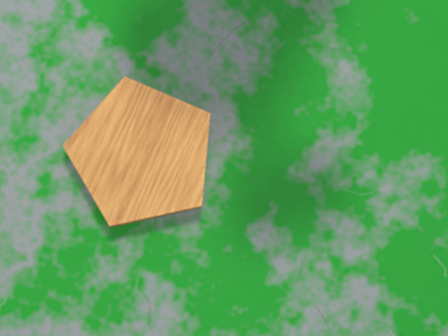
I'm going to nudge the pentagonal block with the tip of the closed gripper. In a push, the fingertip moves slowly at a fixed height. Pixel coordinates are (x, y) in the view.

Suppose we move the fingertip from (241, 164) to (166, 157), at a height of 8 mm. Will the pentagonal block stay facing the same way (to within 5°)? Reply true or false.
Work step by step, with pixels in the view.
In the view, it goes mostly left.
The center of mass is at (142, 154).
The push's line passes through the center of mass.
Pushing left, through the center of mass, slides it with almost no turn.
Answer: true
